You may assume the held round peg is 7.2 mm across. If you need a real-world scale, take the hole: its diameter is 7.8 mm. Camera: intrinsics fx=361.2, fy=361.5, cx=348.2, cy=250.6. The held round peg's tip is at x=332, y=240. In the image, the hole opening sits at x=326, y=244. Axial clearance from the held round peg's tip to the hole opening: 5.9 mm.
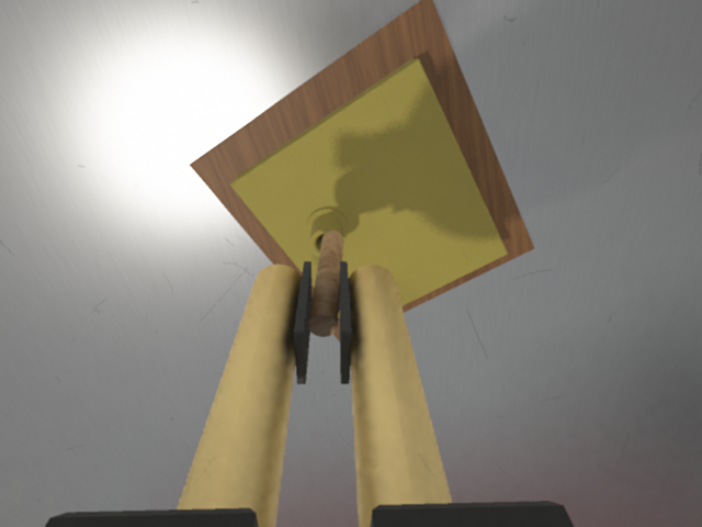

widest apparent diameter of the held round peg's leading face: 21 px
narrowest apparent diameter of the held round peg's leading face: 18 px
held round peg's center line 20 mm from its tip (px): x=328, y=274
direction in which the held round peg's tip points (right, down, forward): [0.02, -0.52, 0.85]
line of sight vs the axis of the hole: 28°
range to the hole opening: 13.0 cm
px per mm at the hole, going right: 2.8
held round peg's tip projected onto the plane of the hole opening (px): x=333, y=232
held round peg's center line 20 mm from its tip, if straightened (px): x=332, y=271

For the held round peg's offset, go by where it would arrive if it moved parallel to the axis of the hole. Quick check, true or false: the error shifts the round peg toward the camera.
True

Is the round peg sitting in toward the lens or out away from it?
in

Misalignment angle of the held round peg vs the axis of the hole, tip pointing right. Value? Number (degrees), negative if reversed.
3

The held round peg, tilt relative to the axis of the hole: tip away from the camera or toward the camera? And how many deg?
3° toward

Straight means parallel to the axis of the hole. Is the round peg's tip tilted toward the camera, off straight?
Yes.
